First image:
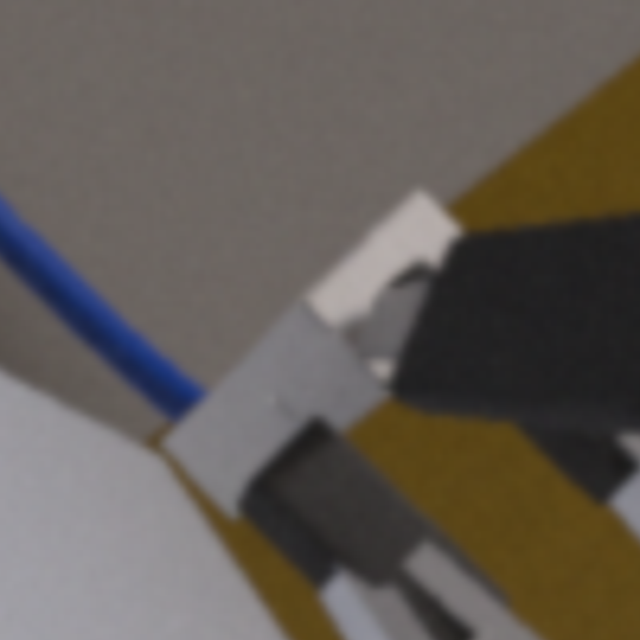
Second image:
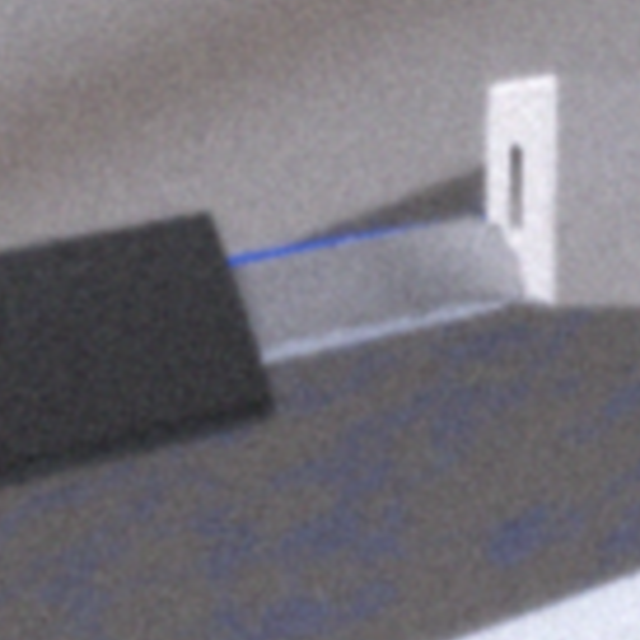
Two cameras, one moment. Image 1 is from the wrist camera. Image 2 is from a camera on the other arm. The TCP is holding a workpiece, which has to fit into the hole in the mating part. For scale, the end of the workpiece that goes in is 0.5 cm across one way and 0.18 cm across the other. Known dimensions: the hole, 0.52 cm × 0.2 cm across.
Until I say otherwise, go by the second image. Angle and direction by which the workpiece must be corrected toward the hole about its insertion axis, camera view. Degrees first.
23.2° clockwise
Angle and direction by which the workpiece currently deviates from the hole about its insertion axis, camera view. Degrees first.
23.2° counterclockwise
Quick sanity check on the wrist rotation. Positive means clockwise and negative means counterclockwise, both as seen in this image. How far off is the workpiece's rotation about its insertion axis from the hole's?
-23.2°
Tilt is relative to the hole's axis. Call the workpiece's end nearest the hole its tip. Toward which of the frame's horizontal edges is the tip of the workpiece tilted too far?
Toward the top edge
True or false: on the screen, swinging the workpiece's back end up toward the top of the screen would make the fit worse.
False
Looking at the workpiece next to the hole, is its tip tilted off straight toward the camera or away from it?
Its tip is tilted off away from the camera.
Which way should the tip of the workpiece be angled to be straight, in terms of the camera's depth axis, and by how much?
Toward the camera, 9.5°
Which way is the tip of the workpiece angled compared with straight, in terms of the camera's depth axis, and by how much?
Away from the camera, 9.5°
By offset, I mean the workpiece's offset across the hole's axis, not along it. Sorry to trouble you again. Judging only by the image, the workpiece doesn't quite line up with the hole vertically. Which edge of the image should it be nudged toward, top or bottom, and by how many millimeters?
Top, 3.4 mm
